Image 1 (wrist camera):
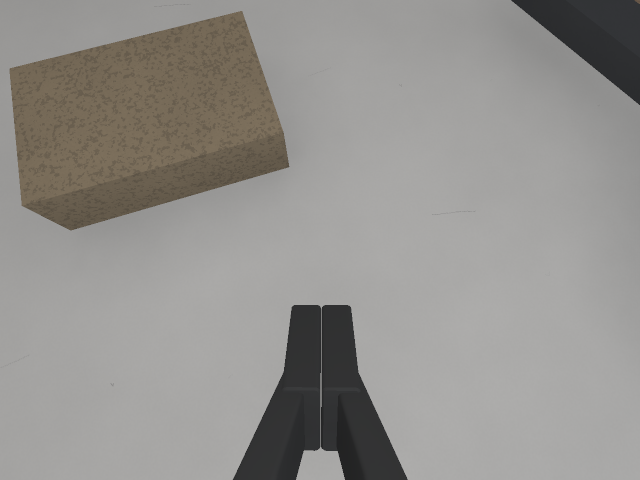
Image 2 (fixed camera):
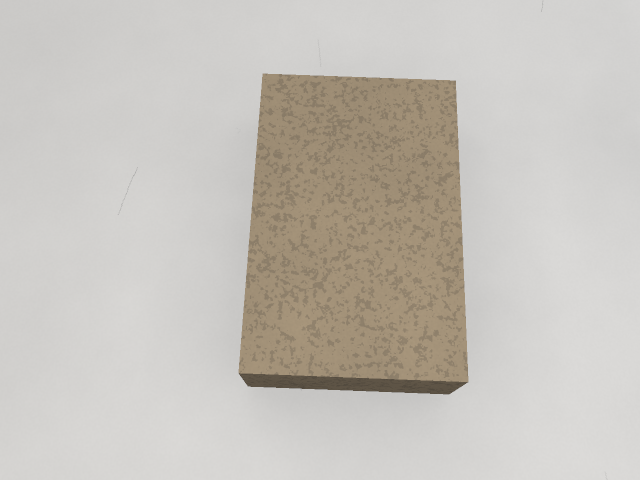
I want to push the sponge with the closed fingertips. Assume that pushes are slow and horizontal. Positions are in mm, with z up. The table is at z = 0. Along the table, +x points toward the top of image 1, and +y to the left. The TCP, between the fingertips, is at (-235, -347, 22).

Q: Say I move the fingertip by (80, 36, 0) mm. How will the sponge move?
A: It slides, and turns counterclockwise by about 15° (seen from above).

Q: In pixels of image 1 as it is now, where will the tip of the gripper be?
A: (227, 121)

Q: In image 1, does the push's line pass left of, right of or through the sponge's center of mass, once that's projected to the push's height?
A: Right of it
